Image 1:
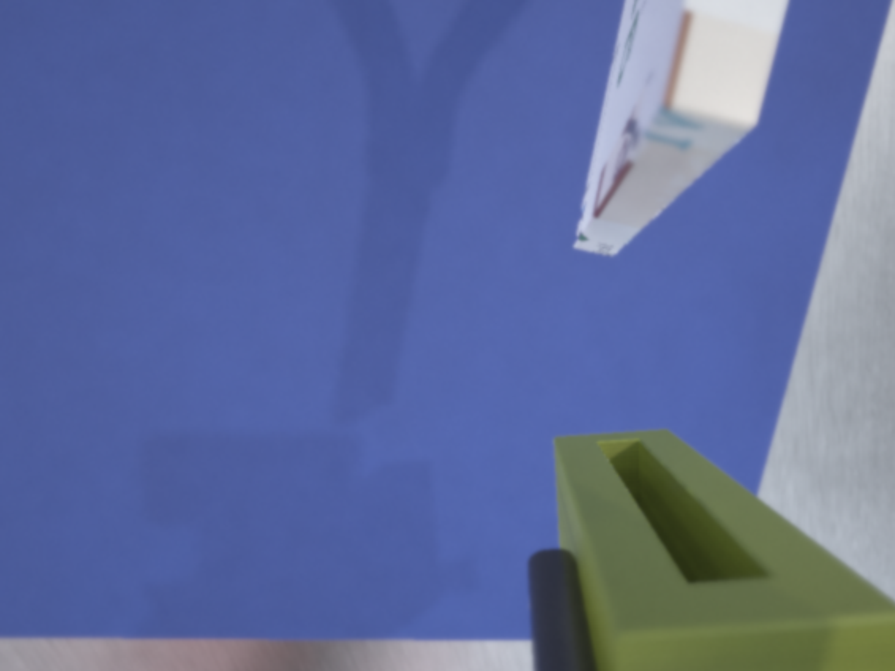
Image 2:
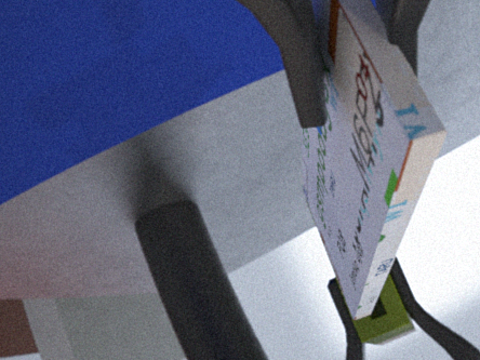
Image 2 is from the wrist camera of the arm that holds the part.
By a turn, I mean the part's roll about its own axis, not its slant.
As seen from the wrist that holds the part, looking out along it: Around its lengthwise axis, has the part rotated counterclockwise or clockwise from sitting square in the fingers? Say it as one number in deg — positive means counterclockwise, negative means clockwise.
15

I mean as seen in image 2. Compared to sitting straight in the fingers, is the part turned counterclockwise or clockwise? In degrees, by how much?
15° counterclockwise

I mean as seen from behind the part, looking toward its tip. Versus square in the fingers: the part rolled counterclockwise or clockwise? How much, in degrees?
15° counterclockwise
